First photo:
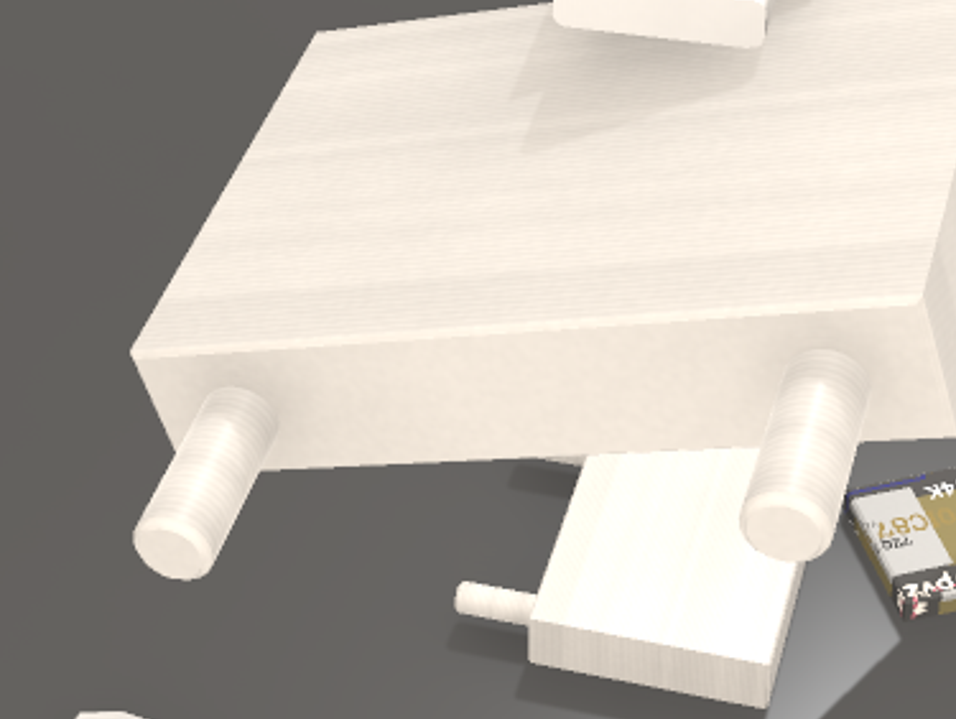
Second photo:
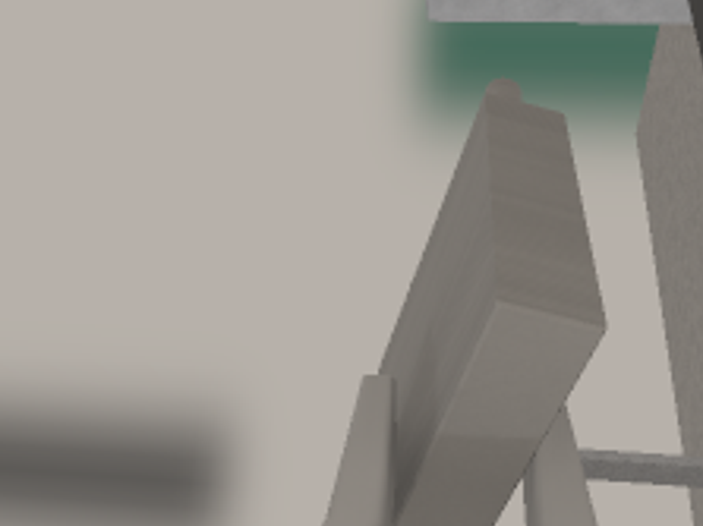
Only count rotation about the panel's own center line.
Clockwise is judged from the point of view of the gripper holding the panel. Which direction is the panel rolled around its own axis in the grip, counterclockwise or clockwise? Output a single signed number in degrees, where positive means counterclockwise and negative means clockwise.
-17
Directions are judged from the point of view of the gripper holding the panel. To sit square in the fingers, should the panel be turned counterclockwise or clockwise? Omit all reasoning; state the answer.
counterclockwise
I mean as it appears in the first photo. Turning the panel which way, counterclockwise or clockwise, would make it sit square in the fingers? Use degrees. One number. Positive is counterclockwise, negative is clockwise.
-17
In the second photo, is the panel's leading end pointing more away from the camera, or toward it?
away
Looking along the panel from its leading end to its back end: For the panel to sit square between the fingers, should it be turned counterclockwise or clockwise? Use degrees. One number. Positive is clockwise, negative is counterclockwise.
17
